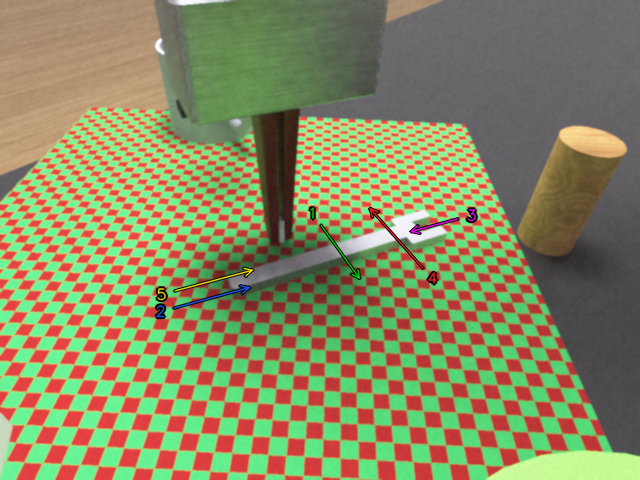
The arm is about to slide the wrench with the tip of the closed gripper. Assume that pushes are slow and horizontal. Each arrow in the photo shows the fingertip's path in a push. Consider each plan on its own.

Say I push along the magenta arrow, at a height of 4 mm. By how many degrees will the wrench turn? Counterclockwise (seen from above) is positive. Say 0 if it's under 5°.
0

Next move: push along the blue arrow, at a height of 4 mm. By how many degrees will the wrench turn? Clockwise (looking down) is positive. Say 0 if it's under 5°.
0

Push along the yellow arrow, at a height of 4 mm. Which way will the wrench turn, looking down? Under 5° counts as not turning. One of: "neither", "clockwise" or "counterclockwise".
neither
